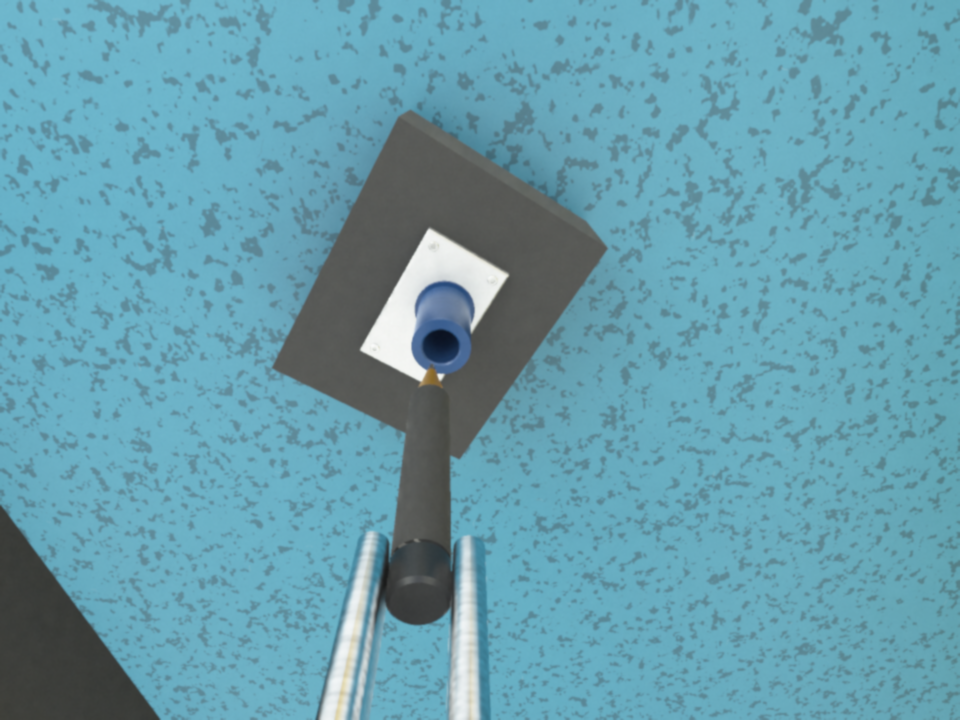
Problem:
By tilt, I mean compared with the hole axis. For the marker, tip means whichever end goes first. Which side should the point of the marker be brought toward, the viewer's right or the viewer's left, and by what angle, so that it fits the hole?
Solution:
The viewer's right, 2°
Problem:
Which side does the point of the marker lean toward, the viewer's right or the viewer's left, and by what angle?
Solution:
The viewer's left, 2°
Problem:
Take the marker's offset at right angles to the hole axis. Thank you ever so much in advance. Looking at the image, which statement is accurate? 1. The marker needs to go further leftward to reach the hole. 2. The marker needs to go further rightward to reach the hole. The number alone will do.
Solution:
2
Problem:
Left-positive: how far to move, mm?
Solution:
-3 mm
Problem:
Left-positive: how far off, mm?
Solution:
3 mm
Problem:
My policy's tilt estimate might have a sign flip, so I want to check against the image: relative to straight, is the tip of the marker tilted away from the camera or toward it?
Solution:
The tip is tilted away from the camera.
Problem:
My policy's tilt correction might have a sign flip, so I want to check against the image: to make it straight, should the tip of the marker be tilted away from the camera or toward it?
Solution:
The tip should be tilted toward the camera.
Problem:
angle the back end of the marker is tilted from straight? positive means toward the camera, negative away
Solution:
+2°
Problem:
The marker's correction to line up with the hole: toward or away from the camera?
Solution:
Toward
